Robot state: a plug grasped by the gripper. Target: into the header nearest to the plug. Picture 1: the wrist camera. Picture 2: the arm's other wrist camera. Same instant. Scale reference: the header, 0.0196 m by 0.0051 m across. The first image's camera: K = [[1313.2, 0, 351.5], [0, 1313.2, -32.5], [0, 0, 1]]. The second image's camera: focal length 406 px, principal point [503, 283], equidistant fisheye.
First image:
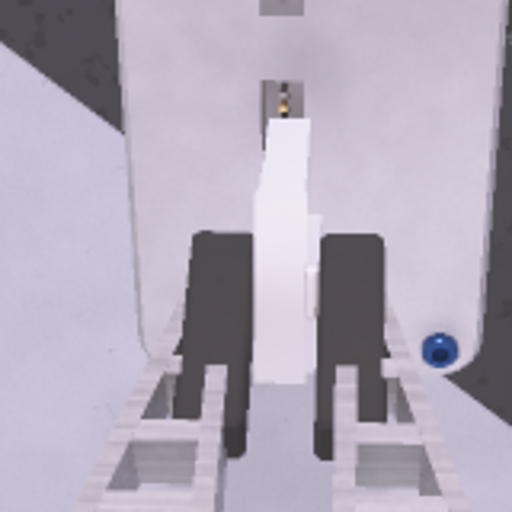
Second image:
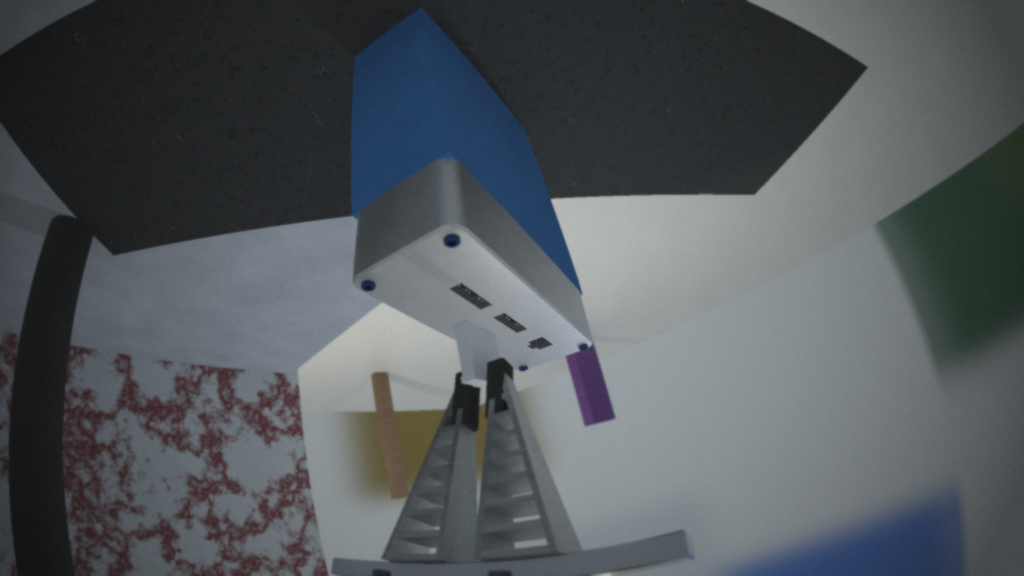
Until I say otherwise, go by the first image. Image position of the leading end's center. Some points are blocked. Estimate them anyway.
[289, 194]

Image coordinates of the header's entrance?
[283, 151]

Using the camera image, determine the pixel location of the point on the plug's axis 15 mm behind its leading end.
[282, 268]

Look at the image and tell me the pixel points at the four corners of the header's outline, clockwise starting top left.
[260, 80], [304, 81], [304, 218], [262, 217]

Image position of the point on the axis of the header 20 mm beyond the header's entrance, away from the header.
[273, 257]

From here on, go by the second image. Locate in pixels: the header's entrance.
[471, 297]

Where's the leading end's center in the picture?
[475, 328]

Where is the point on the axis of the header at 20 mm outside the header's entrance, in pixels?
[478, 349]

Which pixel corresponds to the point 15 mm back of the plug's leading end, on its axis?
[483, 370]

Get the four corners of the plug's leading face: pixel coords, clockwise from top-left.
[453, 324], [464, 319], [494, 331], [483, 336]

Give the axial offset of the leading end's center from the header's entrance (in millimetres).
11.1 mm

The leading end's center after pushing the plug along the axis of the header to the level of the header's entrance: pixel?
[471, 300]

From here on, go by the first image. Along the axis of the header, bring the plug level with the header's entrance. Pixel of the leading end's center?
[293, 139]

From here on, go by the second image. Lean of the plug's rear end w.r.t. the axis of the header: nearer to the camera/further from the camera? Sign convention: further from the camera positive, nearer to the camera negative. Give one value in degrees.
6

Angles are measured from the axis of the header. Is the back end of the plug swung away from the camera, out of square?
Yes

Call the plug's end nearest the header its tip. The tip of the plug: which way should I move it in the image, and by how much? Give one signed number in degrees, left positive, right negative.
-3°

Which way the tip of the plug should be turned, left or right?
It should be turned to the right.

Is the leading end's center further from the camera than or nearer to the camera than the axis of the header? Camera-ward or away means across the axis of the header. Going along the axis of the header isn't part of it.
further

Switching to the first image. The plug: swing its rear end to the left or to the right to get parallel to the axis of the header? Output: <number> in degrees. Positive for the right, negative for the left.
1

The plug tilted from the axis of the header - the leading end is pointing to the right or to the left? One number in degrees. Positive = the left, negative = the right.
-1
